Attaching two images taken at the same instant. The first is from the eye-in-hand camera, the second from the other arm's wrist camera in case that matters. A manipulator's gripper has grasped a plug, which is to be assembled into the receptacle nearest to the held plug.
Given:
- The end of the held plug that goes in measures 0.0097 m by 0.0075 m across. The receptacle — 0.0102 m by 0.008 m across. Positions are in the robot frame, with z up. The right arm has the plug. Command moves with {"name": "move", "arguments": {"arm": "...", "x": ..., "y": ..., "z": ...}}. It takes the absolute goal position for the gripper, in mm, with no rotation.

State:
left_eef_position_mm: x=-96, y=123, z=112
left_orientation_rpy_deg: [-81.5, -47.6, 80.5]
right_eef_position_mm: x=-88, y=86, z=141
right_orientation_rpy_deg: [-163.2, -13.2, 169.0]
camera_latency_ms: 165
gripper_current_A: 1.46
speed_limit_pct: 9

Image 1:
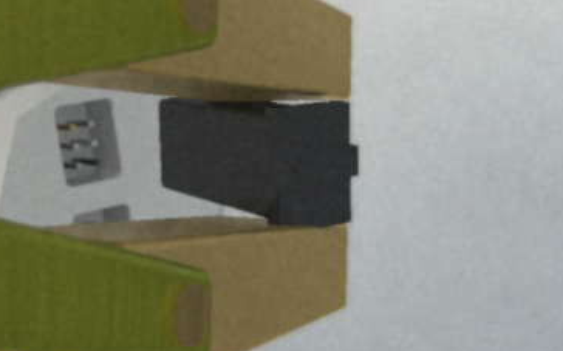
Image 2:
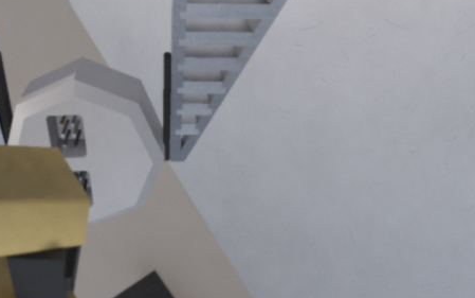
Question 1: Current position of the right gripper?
x=-88, y=86, z=141
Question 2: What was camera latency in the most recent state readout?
165 ms
